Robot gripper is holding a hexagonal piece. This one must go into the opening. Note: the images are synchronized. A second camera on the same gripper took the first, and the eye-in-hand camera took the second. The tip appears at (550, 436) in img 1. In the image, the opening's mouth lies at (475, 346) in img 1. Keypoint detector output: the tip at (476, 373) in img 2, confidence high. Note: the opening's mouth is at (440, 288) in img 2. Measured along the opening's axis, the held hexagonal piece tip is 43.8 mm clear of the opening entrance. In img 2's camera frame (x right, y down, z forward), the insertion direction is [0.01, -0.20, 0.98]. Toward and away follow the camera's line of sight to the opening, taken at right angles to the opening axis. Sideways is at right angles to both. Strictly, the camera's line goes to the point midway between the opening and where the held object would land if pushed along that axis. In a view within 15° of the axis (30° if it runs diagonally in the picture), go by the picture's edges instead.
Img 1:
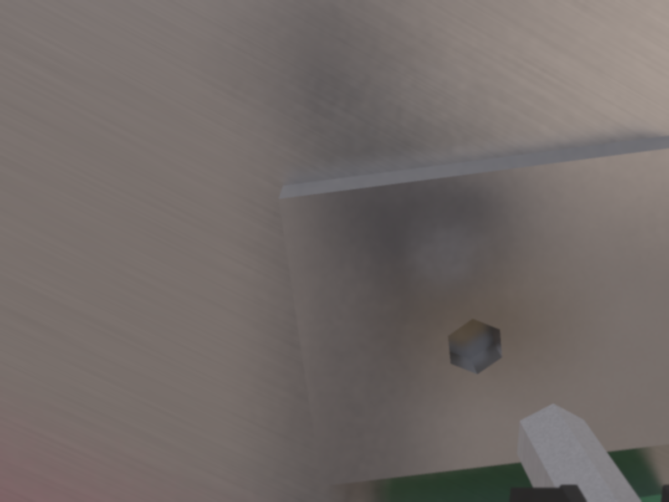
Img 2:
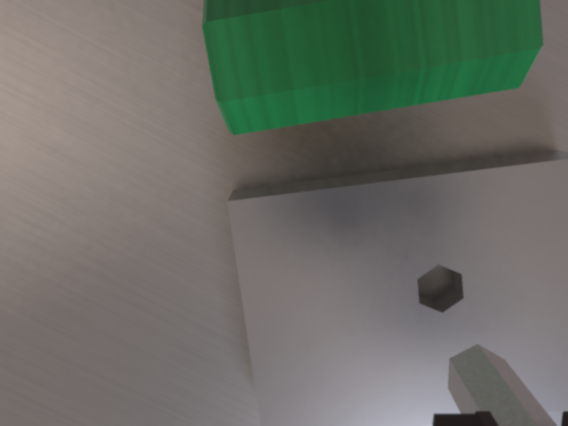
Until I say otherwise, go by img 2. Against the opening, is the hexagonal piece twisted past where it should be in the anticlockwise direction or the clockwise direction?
clockwise
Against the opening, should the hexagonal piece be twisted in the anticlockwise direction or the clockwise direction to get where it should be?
anticlockwise
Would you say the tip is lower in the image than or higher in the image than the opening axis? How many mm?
Lower, 2.1 mm
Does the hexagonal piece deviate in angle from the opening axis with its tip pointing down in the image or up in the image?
Down
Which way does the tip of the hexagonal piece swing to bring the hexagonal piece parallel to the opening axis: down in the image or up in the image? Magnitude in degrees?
Up, 2 degrees
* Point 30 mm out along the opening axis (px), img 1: (508, 409)
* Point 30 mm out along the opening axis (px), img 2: (473, 334)
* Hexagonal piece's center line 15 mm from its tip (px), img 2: (500, 411)
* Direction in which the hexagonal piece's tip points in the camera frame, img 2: [0.03, -0.17, 0.98]
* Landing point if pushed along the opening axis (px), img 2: (427, 296)
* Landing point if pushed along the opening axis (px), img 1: (490, 337)
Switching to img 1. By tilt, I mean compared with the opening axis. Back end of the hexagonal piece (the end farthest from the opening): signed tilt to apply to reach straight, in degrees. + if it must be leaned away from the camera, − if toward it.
-2°
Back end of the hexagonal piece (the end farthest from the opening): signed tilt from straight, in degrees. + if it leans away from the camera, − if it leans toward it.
2°
